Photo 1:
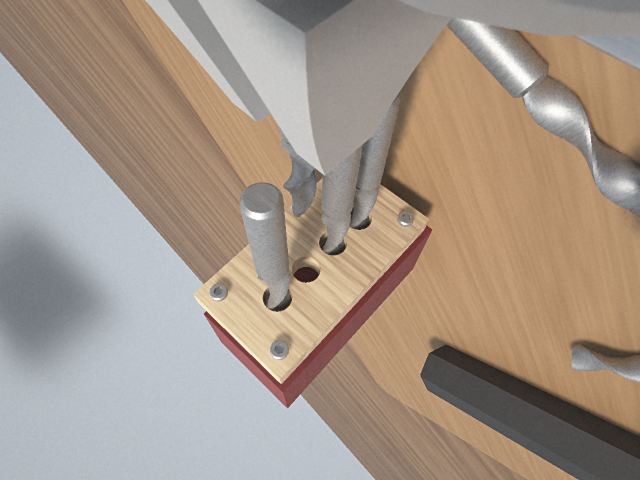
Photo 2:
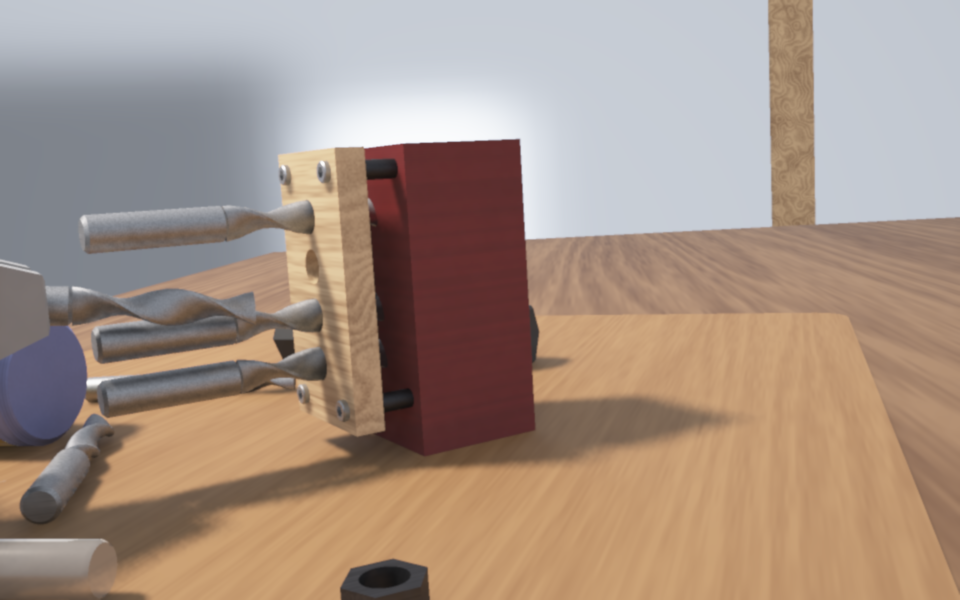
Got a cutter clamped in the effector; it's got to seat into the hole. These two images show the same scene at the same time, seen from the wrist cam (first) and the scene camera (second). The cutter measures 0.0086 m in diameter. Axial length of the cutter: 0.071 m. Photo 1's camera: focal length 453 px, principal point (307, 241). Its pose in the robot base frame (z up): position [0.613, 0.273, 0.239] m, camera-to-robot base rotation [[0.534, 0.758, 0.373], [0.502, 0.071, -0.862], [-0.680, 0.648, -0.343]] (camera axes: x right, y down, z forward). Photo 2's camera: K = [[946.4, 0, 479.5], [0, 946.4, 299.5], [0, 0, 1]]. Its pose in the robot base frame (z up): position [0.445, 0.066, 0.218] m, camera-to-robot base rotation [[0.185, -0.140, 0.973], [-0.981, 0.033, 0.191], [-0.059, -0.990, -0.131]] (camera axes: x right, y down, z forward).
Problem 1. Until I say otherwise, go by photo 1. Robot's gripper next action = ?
Tilt the cutter's back end 11° away from the camera, pivoting on its leading end. Move the cutter 1.5 mm right and 11.7 mm towards the camera. Then push it straight in.
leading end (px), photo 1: (299, 203)
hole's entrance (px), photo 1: (306, 269)
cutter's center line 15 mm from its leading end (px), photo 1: (299, 180)
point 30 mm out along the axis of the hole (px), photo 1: (305, 219)
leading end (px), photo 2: (253, 307)
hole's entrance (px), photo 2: (312, 266)
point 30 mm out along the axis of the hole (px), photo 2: (193, 279)
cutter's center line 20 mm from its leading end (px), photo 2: (164, 307)
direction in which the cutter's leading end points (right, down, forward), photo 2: [0.91, 0.01, 0.41]
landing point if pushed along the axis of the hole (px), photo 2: (329, 298)
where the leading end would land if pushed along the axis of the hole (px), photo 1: (300, 235)
